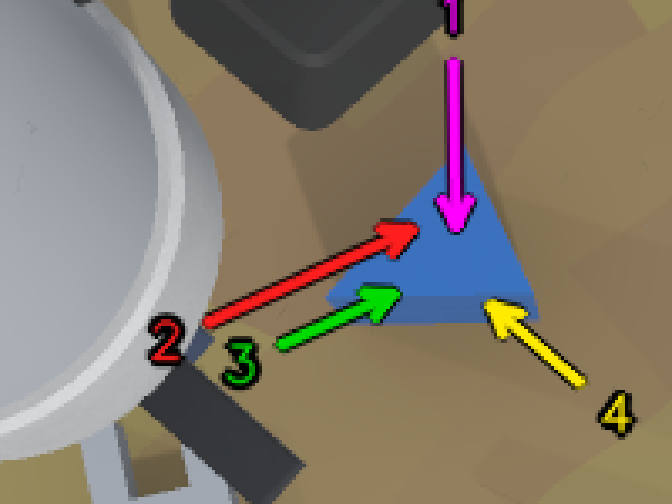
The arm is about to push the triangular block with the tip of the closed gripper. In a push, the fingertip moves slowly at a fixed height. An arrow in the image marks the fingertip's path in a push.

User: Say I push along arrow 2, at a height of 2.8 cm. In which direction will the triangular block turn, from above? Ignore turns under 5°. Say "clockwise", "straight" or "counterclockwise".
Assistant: straight
